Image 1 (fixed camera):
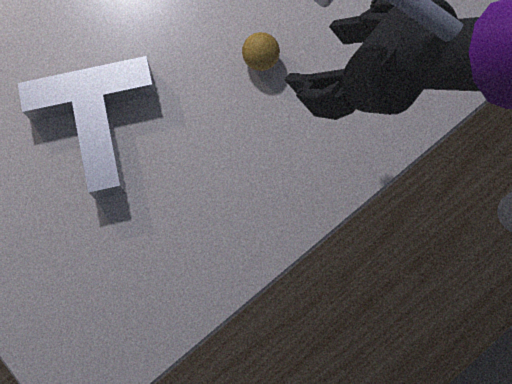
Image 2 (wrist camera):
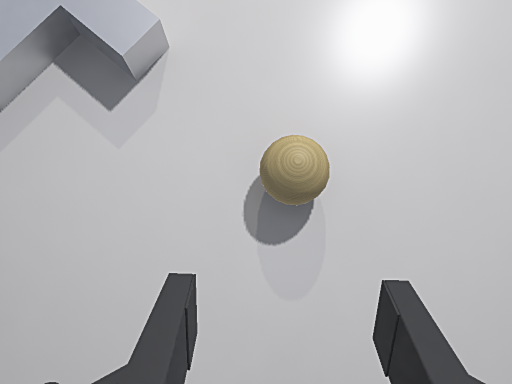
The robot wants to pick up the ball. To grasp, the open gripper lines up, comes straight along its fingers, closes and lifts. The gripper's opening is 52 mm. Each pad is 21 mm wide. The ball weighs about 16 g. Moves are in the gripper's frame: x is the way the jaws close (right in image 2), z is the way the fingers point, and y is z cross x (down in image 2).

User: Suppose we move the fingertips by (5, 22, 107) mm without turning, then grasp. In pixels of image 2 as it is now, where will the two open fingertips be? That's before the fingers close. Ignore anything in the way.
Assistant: (234, 212) and (331, 215)

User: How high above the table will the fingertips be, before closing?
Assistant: 10 mm

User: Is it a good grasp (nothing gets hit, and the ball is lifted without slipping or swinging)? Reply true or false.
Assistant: false

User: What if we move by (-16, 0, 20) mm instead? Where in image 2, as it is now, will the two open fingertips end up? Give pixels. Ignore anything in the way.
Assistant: (156, 264) and (313, 269)

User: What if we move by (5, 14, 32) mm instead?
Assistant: (222, 281) and (363, 285)

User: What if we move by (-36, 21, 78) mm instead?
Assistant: (144, 233) and (254, 237)
